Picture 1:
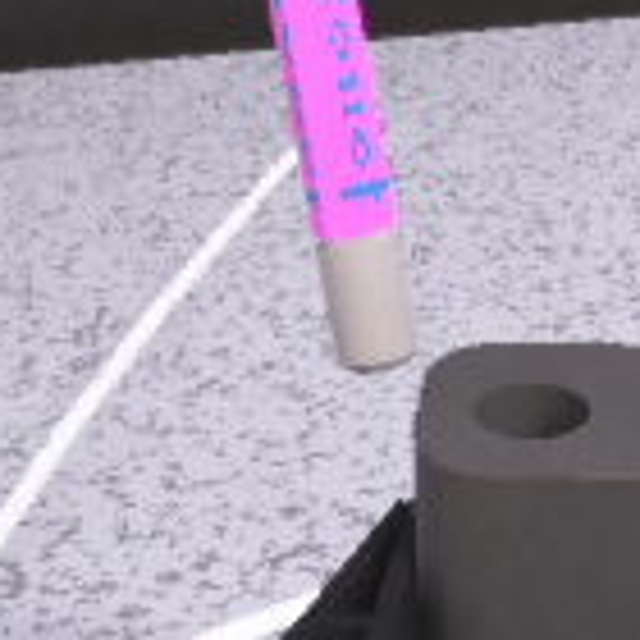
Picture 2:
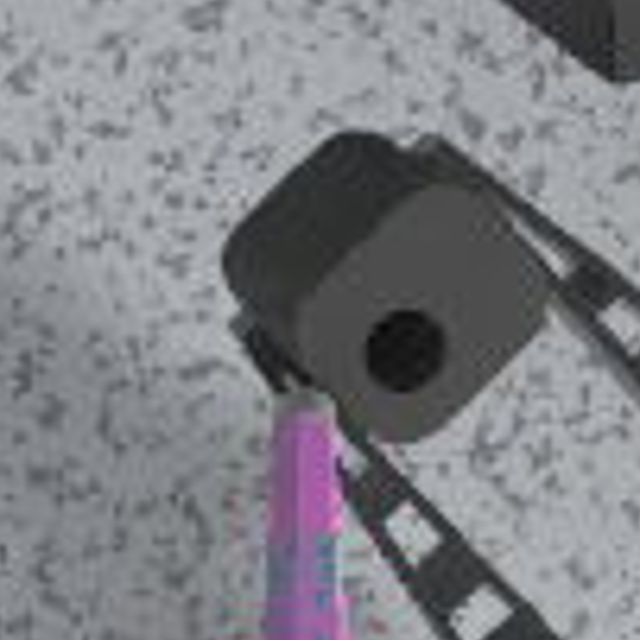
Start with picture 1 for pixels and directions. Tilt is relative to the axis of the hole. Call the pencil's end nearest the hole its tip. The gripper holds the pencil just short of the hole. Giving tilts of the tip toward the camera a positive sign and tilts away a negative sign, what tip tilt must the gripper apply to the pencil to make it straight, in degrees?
-13°

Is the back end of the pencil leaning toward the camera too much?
No

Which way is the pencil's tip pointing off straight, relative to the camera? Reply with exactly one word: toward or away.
toward

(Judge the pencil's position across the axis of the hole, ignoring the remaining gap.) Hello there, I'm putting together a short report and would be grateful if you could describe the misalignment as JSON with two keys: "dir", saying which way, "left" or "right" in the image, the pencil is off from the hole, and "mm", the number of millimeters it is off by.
{"dir": "left", "mm": 13}

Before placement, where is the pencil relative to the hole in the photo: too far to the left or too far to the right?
It's too far to the left.

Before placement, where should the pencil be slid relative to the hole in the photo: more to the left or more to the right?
It should be slid more to the right.

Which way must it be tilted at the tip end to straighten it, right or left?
left

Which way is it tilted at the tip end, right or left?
right

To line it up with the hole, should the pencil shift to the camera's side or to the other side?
the camera's side

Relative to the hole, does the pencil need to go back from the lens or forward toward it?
Forward toward the lens, 5 mm.
